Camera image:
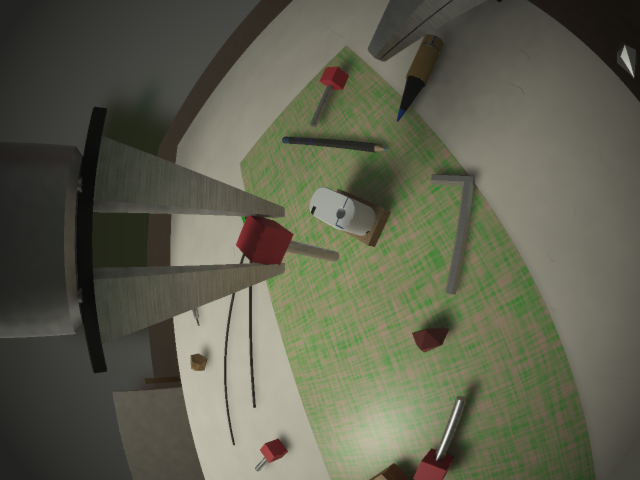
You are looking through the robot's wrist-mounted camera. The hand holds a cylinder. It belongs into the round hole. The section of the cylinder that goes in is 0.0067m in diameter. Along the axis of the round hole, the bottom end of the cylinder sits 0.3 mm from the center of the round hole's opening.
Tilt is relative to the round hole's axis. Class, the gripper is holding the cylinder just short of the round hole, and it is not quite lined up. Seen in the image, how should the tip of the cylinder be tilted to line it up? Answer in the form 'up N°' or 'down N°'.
up 2°
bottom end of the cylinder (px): [335, 256]
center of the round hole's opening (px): [340, 213]
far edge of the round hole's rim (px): [336, 212]
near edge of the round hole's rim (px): [345, 214]
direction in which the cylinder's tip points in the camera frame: [0.67, 0.19, 0.72]
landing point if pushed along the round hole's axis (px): [335, 256]
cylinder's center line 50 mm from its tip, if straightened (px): [273, 246]
